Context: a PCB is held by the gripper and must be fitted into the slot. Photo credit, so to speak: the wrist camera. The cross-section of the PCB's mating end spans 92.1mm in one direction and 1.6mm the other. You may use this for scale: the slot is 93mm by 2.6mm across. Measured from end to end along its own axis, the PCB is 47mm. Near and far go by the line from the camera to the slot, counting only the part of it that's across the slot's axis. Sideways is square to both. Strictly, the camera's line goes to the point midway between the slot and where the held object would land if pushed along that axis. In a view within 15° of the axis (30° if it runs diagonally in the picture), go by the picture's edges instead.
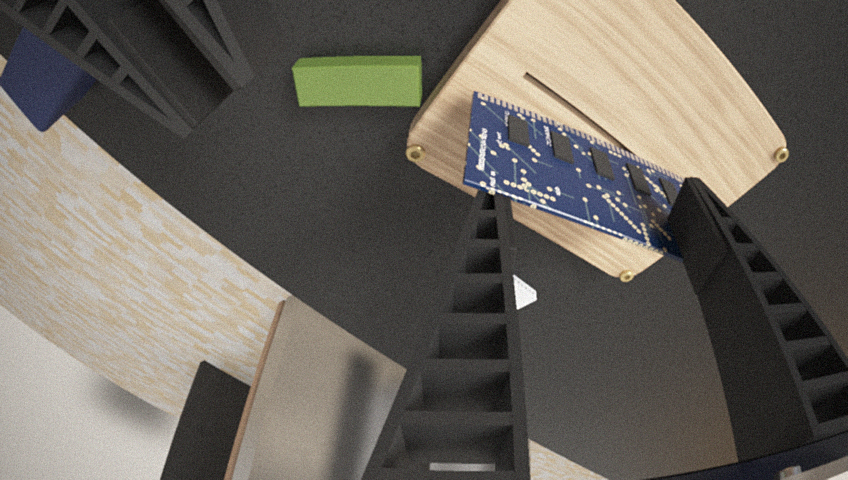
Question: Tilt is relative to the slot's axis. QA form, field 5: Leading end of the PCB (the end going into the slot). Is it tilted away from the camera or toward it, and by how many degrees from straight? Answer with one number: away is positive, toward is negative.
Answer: 2°
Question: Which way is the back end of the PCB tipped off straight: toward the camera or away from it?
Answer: The back end is tipped toward the camera.
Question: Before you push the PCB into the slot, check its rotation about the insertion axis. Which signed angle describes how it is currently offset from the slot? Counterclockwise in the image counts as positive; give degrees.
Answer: +15°
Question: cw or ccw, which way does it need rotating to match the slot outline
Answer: cw
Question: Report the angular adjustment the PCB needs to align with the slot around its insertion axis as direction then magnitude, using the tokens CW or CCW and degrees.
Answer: CW 15
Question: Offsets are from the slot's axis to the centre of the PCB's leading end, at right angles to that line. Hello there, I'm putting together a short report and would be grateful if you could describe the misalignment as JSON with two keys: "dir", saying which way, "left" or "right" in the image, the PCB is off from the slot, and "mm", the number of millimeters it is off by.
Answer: {"dir": "left", "mm": 6.5}
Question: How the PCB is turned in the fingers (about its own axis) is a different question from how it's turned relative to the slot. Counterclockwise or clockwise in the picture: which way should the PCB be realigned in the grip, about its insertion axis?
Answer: counterclockwise
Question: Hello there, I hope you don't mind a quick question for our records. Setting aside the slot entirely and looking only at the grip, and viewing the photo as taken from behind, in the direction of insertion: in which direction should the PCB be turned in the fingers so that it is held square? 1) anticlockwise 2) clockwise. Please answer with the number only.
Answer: 1
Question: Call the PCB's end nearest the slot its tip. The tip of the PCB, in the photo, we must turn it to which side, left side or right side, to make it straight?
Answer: left
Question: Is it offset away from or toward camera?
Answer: Toward
